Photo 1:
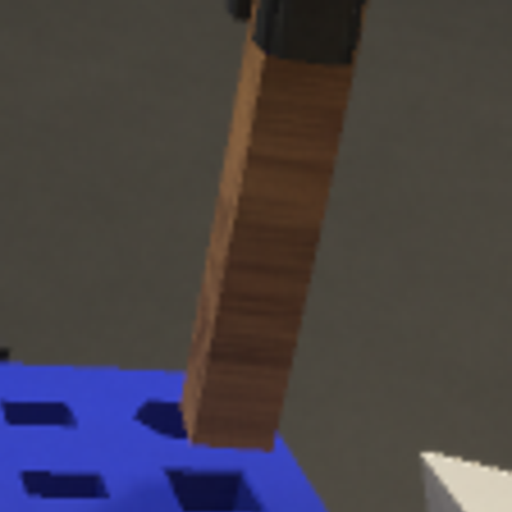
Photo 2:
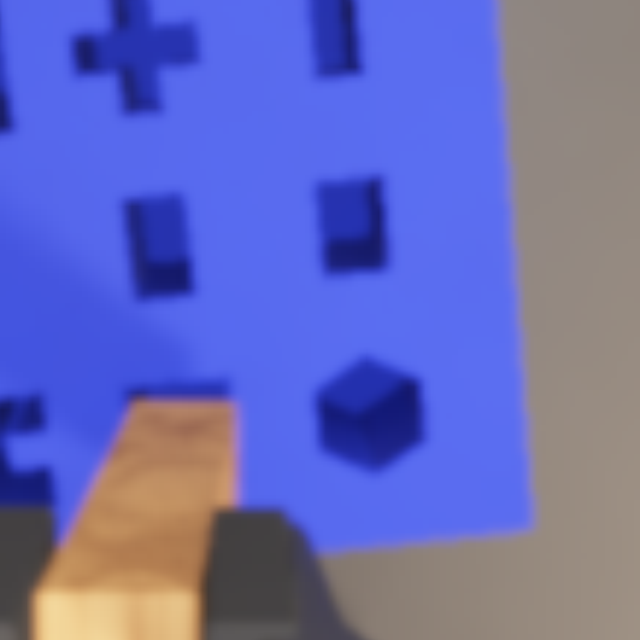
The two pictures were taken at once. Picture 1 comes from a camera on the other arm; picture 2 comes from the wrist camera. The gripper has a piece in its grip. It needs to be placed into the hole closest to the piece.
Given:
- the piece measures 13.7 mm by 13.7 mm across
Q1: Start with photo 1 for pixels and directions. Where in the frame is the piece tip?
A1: x=225, y=428
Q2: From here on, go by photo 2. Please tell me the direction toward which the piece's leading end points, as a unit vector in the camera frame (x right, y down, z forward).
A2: [0.04, -0.25, 0.97]
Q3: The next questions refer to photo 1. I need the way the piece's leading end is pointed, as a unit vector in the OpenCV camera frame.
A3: [-0.13, 0.83, 0.54]
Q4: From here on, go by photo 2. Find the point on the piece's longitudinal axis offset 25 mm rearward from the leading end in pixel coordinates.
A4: x=172, y=498
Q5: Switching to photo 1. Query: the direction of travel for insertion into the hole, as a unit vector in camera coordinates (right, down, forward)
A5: [-0.13, 0.85, 0.51]
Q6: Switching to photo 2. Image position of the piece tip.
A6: x=186, y=453
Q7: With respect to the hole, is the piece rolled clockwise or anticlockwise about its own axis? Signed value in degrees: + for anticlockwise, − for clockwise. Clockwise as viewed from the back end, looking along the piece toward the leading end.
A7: -6
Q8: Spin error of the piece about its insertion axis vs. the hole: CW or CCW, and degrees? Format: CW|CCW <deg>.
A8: CW 6
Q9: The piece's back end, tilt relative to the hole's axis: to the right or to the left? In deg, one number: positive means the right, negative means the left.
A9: -2
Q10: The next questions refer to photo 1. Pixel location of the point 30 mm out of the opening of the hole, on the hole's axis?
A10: x=247, y=326
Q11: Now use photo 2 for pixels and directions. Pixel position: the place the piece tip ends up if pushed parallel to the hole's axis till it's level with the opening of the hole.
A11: x=189, y=435
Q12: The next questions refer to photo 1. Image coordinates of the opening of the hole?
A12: x=214, y=489
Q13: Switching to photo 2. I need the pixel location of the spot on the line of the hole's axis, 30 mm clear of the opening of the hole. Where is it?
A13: x=173, y=487
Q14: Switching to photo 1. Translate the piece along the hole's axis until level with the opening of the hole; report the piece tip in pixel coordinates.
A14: x=213, y=486
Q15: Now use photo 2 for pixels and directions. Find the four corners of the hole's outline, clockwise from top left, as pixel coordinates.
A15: x=124, y=391, x=226, y=380, x=237, y=479, x=136, y=489
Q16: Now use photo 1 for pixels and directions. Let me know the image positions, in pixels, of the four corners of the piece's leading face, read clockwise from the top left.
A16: x=179, y=405, x=257, y=412, x=272, y=452, x=190, y=445
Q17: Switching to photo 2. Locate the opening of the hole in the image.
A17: x=181, y=435
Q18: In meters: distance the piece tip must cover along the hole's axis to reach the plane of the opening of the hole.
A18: 0.011 m
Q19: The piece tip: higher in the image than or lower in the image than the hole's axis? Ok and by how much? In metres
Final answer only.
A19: 0.000 m
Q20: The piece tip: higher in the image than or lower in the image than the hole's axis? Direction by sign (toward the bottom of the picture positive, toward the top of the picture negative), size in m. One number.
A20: 0.000
